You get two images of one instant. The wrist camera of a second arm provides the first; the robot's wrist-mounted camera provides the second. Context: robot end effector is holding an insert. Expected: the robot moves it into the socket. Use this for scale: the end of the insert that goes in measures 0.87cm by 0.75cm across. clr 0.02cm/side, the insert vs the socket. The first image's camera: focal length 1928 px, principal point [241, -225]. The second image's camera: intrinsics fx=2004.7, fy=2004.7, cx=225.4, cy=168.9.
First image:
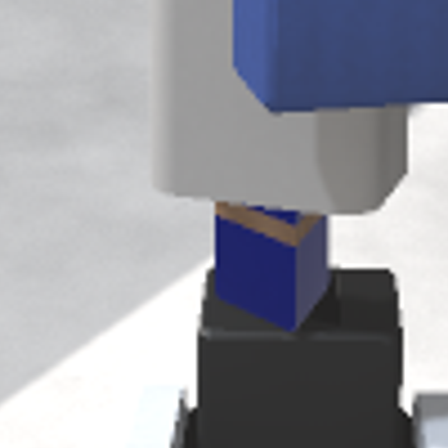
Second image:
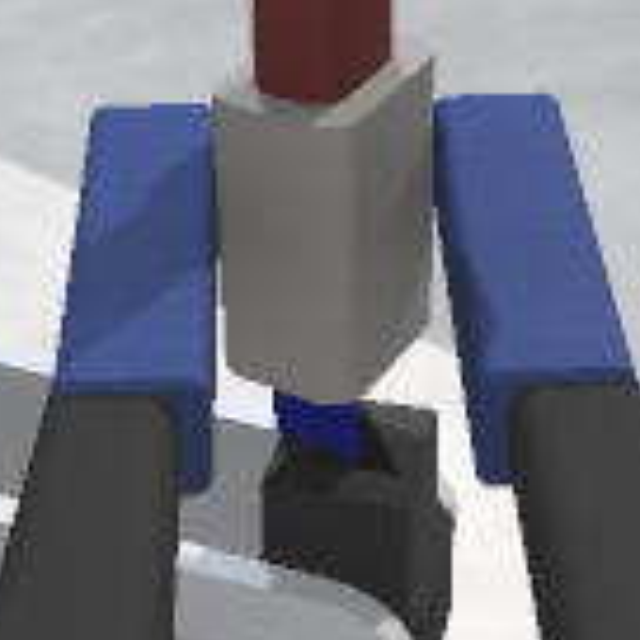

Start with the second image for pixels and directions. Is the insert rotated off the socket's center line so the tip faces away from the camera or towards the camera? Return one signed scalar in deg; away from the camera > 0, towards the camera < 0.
0
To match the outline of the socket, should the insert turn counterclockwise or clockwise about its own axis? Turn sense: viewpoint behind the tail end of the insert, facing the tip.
counterclockwise
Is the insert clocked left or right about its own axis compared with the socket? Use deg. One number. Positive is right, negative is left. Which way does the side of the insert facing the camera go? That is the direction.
-17
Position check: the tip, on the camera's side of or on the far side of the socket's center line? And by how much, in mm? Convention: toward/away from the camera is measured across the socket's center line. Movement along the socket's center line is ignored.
2 mm to the far side
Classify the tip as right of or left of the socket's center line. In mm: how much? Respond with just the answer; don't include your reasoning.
2 mm left
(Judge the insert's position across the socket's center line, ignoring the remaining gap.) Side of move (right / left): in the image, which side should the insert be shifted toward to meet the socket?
Right
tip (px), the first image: [279, 307]
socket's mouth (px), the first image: [300, 298]
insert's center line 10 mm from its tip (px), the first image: [280, 175]
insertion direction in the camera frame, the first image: [-0.01, 0.99, 0.13]
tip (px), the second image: [331, 431]
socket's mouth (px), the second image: [351, 446]
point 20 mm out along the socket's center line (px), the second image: [348, 253]
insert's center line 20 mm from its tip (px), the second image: [327, 239]
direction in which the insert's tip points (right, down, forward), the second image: [0.04, 0.87, 0.50]
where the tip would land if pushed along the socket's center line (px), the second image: [331, 432]
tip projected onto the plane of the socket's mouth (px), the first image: [279, 309]
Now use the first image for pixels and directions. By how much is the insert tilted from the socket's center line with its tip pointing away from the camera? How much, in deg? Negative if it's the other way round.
0
